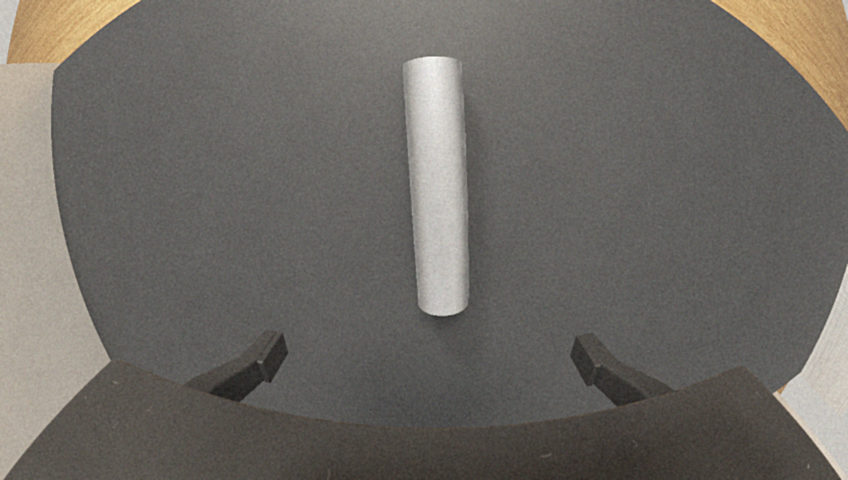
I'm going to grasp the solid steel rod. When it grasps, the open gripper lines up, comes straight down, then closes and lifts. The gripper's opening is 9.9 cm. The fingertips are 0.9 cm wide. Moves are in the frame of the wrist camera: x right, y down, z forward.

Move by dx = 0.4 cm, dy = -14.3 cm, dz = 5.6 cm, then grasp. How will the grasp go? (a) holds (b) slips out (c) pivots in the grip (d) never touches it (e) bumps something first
d
